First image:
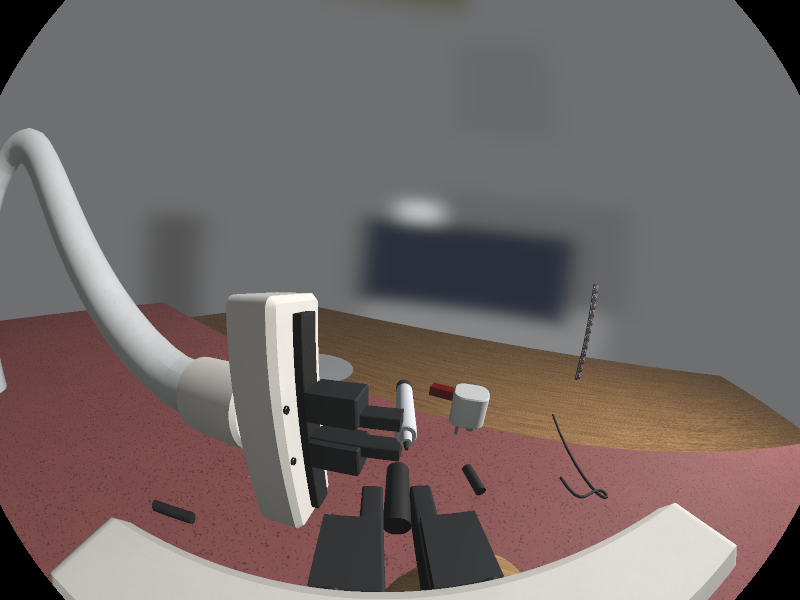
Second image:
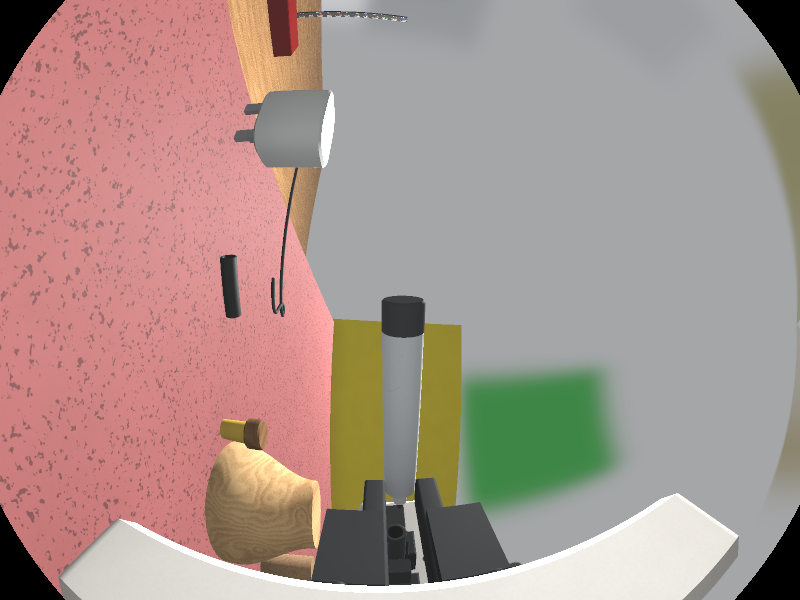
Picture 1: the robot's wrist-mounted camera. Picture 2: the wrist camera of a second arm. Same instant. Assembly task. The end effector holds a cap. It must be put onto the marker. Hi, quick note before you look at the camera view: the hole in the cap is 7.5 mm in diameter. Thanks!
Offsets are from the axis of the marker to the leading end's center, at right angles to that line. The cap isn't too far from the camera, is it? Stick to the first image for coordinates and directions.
Yes, it is.

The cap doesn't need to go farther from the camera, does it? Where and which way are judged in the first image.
No, it doesn't.

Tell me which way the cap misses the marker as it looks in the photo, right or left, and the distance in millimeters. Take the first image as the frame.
Left, 4.5 millimeters
